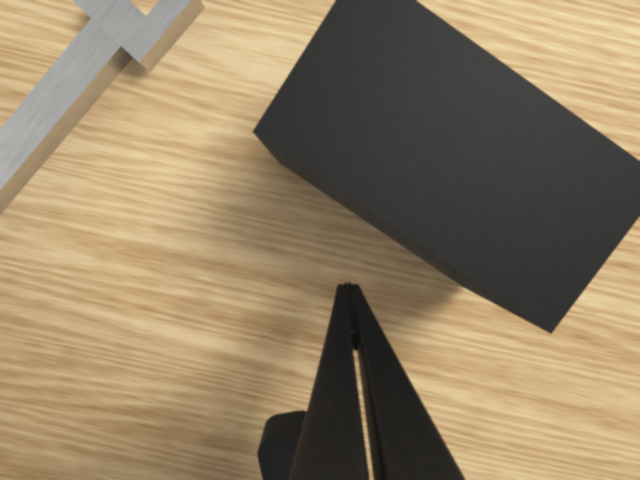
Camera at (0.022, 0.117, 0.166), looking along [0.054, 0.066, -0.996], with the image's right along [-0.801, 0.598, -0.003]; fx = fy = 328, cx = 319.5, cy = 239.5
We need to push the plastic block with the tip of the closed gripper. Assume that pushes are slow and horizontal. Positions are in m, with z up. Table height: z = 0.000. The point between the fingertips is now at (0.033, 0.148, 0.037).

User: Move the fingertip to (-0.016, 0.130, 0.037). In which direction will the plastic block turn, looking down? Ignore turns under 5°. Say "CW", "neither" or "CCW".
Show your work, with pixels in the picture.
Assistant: The push goes from (347, 290) to (420, 180).
In the picture, it goes mostly up.
The center of mass is at (426, 169). Projected to the push's height, it's at (431, 167).
The push's line passes through the center of mass.
Pushing up, through the center of mass, slides it with almost no turn.
Answer: neither

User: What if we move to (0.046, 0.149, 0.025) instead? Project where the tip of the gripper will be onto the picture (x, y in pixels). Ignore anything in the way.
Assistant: (321, 303)
